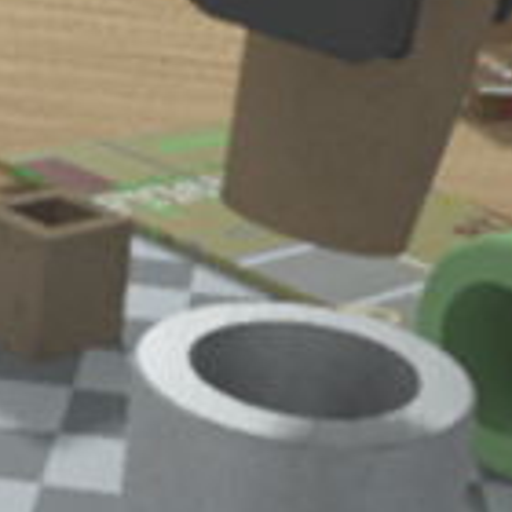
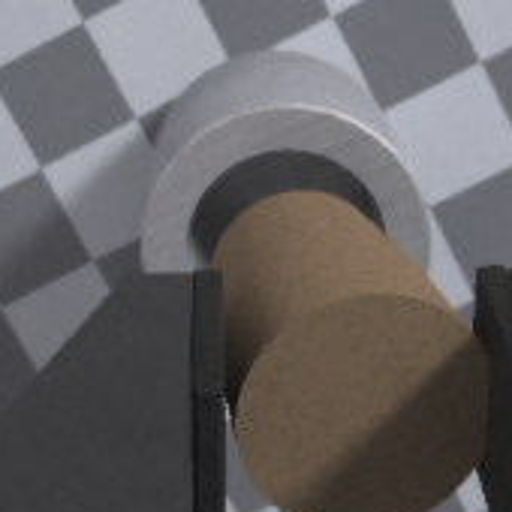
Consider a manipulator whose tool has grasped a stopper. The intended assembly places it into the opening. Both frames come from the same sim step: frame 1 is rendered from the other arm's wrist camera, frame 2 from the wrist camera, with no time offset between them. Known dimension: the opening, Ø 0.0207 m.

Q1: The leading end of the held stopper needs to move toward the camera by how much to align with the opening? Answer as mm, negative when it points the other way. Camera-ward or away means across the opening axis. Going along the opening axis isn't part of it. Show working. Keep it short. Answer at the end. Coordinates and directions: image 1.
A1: Image 1: leading end at (312, 221), opening at (304, 366)
Image 2: leading end at (297, 274), opening at (286, 247)
Let g be the gap along the axis, d the offset away from image 1's camera, and s the offset to the right in image 1
s ≈ -0.6 mm
In image 1 it looks 12.1 mm out along the axis: 0.92 g + 0.38 d = 12.1
In image 2 it looks 0.6 mm across the axis (right is positive): 0.96 d + 0.27 s = 0.6
Solving: g = 12.8 mm, d = 0.8 mm
Answer: 0.8
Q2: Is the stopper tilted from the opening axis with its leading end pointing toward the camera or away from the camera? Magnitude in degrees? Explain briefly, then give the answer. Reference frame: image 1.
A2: If it were straight, the stopper would be seen about 72° from end-on
It's seen about 77° from end-on
Its tail end leans 77 - 72 = 5° away from the camera, so its leading end points toward the camera
Answer: toward, 5°
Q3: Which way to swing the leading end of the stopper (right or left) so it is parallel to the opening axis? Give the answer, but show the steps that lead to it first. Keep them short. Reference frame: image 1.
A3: Leading end at (312, 221)
10 mm back along its center line: (342, 111)
If it were straight, that would be at (323, 109)
The difference has a component of 18.3 px right
At about 11.42 px/mm, that's 18.3 / 11.42 = 1.6 mm
Its tail end leans asin(1.6 / 10) = 9° that way, so its leading end points left
Answer: right
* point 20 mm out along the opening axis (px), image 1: (327, 143)
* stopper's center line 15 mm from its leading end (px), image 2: (329, 339)
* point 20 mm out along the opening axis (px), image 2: (295, 305)
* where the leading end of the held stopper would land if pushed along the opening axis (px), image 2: (291, 239)
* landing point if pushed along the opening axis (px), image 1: (297, 361)
